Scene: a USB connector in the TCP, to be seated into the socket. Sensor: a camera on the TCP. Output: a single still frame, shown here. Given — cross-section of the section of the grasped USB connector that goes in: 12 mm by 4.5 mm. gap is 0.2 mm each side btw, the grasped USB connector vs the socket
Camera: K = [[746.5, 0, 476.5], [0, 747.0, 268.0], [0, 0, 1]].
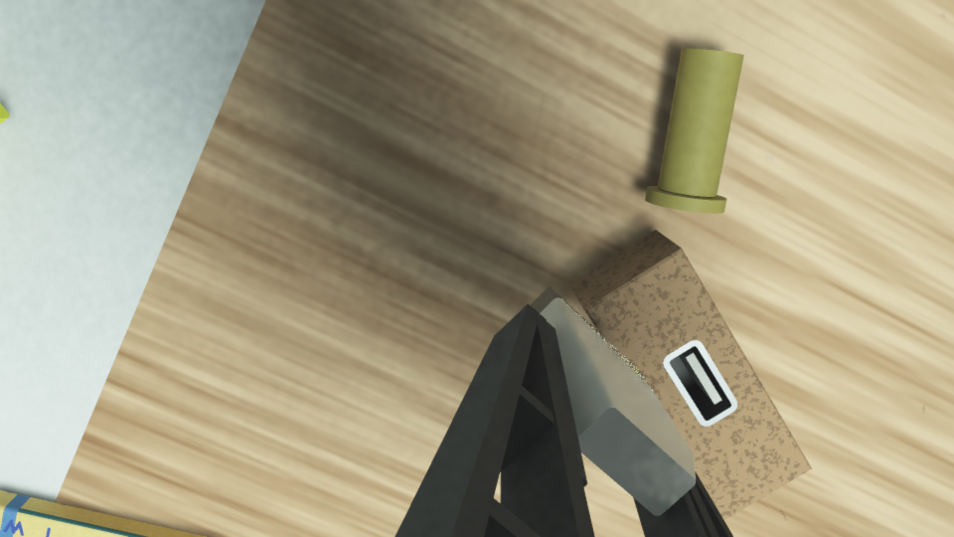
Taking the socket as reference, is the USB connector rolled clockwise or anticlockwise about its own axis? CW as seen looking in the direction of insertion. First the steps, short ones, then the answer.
Across its tip, its midline runs from [555, 331] to [576, 311]
Matched to the socket, that would run from [553, 329] to [578, 313]
So it's rolled about 13° anticlockwise
=> Anticlockwise
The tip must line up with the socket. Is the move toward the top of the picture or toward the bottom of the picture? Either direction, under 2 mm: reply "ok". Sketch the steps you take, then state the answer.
Tip at [566, 321], socket at [700, 383]
Gap along the axis ≈ 0.4 mm
Pushed straight in, it lands at [565, 320]
Its miss has a component of 65.9 px toward the top of the picture
Scale that way ≈ 6.1 px/mm
Offset = 65.9 / 6.1 = 10.8 mm
=> Down
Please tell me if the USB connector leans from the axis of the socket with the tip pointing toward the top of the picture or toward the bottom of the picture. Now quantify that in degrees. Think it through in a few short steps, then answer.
Tip at [566, 321]
30 mm back along its center line: [612, 416]
If it were straight, that would be at [609, 406]
The difference has a component of 9.8 px toward the bottom of the picture
At about 8.18 px/mm, that's 9.8 / 8.18 = 1.2 mm
Its tail end leans asin(1.2 / 30) = 2° that way, so its tip points toward the top of the picture
=> Up, 2°
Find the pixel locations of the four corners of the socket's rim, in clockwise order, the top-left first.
[668, 361], [695, 344], [732, 405], [705, 422]
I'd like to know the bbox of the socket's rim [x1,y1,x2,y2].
[668, 344, 732, 422]
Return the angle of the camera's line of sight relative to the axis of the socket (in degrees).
30°
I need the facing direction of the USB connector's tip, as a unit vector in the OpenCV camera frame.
[-0.06, -0.29, 0.96]
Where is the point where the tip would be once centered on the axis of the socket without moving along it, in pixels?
[701, 384]
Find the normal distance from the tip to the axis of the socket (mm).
24.2 mm
